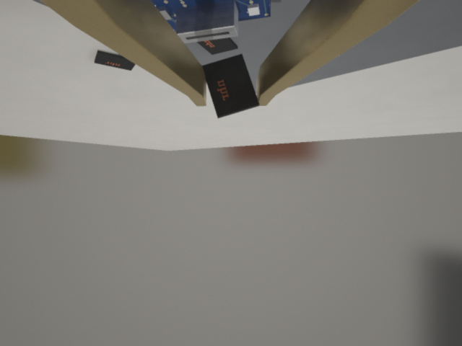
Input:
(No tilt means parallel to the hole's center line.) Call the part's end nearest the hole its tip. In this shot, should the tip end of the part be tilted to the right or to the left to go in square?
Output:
It should be tilted to the right.
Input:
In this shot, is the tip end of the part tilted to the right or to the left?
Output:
It's tilted to the left.
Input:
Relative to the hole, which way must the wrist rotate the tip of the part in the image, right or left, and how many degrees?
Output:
Right, 16 degrees
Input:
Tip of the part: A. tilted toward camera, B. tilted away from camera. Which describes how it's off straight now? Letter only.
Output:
B
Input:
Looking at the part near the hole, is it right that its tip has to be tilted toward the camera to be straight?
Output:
Yes
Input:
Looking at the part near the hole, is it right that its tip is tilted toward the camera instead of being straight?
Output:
No
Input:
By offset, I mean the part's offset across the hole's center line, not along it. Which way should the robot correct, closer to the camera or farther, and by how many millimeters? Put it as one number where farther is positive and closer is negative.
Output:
-7.3 mm
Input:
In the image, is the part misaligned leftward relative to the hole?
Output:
No
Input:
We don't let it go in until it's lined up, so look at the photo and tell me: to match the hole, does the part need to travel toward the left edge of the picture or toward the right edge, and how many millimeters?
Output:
Toward the left edge, 7.8 mm
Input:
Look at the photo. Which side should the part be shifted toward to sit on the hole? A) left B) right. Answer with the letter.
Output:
A
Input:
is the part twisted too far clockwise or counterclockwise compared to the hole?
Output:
clockwise
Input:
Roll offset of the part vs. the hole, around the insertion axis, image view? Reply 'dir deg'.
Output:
cw 13
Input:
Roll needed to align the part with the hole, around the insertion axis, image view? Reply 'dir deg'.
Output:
ccw 13
